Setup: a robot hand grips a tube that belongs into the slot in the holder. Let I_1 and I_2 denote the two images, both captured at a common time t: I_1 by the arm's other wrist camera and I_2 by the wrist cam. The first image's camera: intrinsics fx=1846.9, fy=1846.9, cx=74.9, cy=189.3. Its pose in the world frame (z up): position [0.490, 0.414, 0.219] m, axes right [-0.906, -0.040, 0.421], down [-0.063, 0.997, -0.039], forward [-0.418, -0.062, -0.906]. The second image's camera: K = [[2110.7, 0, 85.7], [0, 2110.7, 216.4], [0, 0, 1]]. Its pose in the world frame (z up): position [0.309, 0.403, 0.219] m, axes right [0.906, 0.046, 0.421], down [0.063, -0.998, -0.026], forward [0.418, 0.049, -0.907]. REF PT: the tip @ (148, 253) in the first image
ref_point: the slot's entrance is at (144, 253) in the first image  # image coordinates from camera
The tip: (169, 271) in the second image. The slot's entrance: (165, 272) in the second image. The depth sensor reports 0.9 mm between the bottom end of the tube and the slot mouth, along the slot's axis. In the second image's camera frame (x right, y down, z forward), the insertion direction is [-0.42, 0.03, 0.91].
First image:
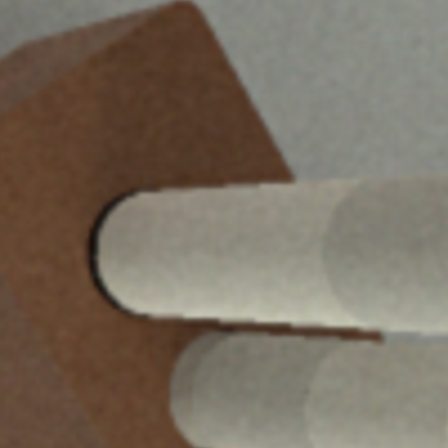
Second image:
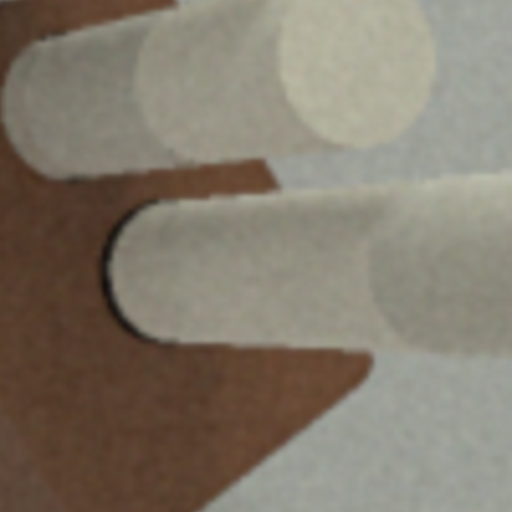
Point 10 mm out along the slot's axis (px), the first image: (188, 252)
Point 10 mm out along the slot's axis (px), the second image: (215, 271)
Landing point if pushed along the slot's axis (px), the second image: (164, 271)
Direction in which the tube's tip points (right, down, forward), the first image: [-0.42, 0.03, 0.91]
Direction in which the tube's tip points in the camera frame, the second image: [-0.42, 0.03, 0.91]
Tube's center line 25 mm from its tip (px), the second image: (306, 268)
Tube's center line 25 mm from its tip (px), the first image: (268, 253)
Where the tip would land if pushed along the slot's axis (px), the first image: (144, 253)
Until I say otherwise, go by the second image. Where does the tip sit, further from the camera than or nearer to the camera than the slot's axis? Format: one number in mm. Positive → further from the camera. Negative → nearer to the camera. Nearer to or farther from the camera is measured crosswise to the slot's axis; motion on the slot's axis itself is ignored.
0.0
